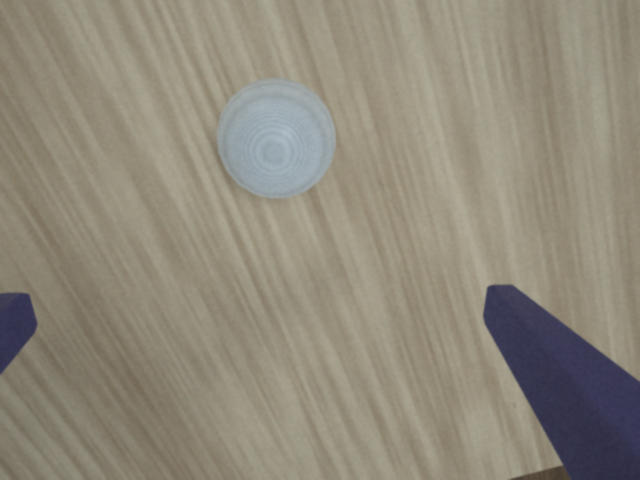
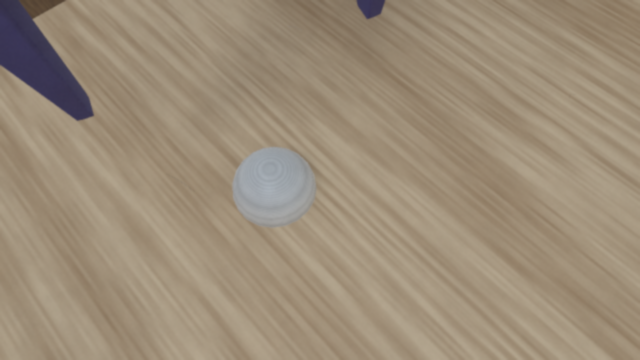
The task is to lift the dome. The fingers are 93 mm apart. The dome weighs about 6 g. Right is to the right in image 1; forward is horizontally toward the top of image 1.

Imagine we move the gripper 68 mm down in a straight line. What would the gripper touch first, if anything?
The table
